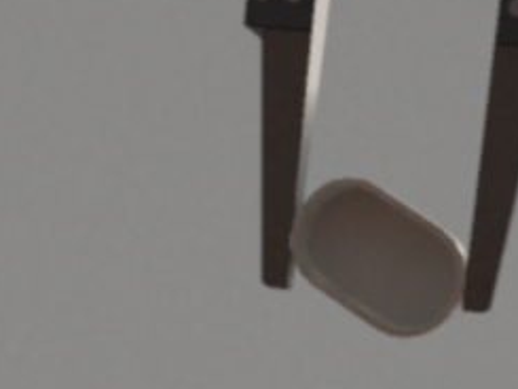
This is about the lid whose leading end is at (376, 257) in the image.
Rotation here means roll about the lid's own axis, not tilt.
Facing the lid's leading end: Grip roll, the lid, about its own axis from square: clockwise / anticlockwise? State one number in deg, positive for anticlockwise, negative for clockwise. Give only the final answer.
-27
